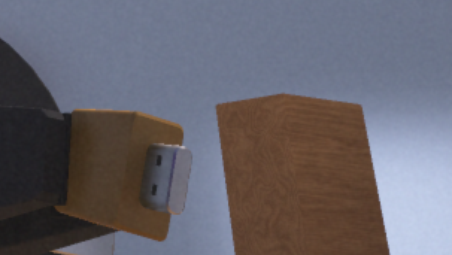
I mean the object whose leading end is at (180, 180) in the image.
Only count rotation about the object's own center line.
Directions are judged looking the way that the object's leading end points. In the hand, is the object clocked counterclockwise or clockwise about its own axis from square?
counterclockwise
